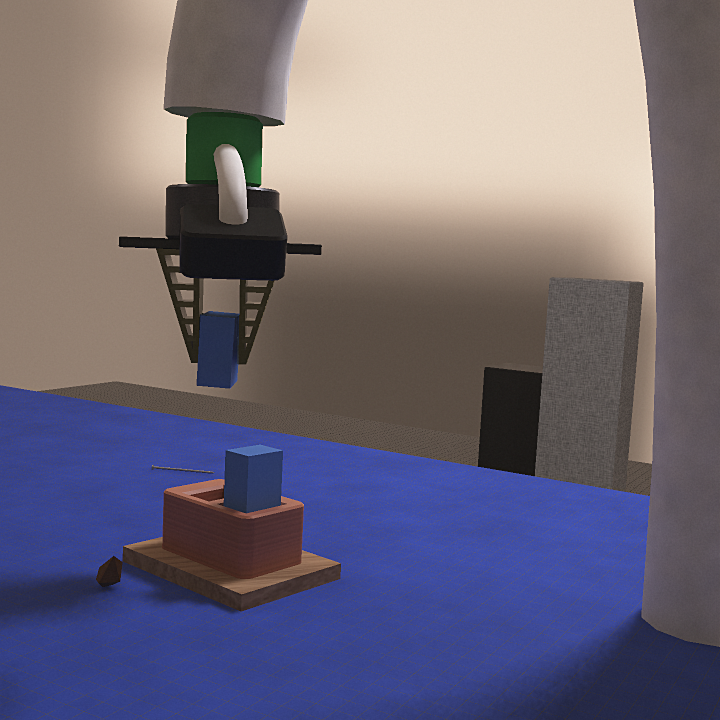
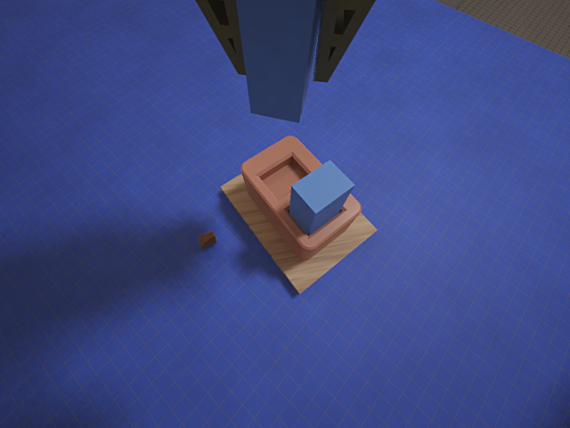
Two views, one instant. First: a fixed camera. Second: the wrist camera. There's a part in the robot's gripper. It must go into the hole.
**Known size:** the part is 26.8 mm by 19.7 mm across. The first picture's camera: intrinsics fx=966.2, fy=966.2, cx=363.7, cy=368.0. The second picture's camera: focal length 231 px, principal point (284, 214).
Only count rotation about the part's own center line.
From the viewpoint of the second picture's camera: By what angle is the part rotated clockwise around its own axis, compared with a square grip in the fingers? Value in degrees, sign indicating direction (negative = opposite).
5
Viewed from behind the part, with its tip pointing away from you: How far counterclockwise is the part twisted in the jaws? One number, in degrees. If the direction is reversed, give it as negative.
-5
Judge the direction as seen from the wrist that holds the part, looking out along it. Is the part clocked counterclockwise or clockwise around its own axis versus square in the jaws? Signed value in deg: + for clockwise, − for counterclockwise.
5
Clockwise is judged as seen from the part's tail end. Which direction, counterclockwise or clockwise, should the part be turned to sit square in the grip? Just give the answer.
Counterclockwise
